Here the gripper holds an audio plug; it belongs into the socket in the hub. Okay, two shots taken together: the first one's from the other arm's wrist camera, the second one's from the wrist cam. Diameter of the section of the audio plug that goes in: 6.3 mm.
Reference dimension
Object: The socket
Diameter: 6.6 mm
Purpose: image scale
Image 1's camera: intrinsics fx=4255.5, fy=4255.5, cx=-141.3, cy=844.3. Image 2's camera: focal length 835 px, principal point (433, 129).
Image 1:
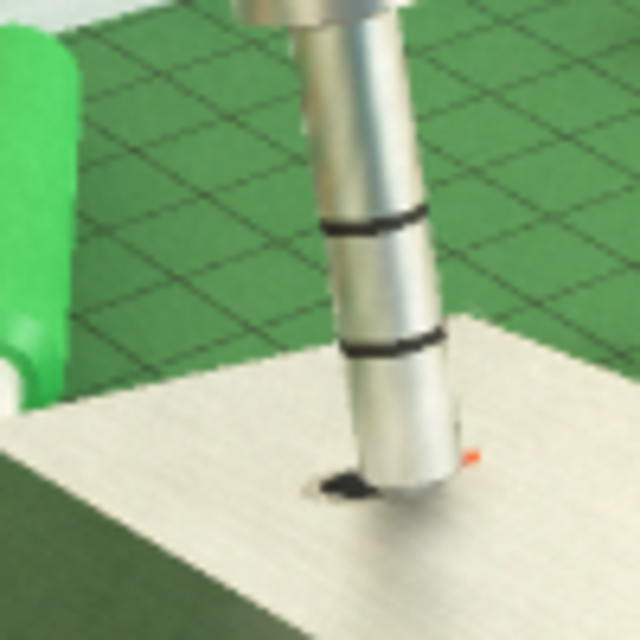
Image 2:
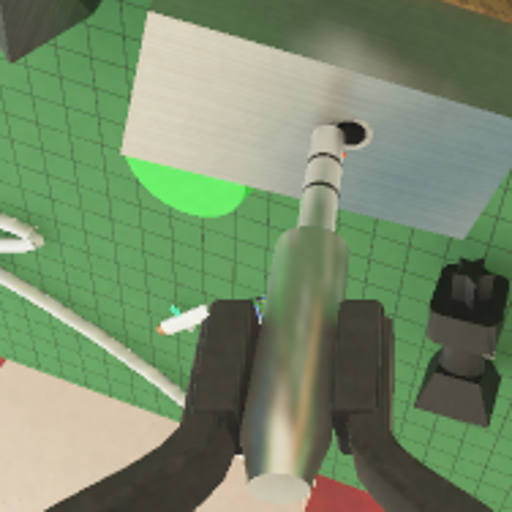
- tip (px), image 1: (414, 483)
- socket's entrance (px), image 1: (373, 482)
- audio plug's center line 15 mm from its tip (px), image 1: (378, 245)
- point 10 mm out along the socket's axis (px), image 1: (357, 324)
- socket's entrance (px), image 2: (349, 133)
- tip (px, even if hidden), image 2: (329, 134)
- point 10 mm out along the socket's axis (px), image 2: (345, 171)
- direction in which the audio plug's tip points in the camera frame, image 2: [0.00, -0.64, 0.76]
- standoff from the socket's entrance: 0.6 mm
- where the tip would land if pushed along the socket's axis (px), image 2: (329, 132)
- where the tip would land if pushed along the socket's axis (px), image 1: (415, 491)
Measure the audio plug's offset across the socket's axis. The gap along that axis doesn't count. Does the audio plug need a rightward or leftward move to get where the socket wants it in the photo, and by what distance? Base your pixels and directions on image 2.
Rightward, 3.9 mm
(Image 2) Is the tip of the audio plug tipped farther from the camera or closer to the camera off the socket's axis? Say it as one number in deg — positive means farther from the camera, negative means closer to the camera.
4
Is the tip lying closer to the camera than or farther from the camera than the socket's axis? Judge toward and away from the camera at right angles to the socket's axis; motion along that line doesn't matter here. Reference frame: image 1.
closer
